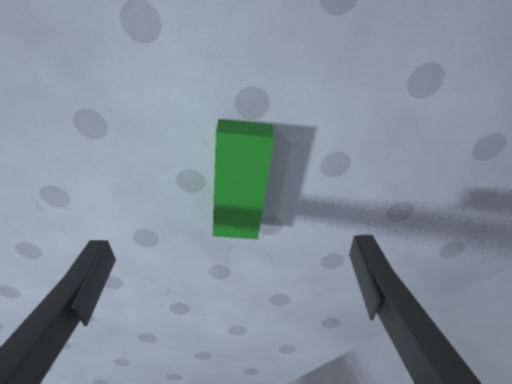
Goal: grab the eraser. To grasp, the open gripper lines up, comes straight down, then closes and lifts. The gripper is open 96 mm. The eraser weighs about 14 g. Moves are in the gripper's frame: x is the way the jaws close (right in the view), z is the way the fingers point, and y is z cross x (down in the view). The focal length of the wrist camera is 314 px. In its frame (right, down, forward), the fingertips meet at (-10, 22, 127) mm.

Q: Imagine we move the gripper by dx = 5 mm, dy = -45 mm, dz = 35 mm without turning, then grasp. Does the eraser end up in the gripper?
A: No.

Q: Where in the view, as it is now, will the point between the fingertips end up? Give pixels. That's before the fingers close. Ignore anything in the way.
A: (242, 105)

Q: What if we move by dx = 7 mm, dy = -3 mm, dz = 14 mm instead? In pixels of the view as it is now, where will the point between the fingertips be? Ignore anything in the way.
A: (248, 217)

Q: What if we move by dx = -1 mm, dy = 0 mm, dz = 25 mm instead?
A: (231, 206)

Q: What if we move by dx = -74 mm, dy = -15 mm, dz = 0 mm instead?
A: (31, 223)

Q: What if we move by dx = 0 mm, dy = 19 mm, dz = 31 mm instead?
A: (236, 227)
